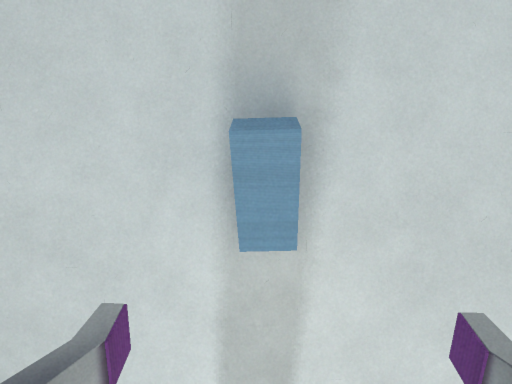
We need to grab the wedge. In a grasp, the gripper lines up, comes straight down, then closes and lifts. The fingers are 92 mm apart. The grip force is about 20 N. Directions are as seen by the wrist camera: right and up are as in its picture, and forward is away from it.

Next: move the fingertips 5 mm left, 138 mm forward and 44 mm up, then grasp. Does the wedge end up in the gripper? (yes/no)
no
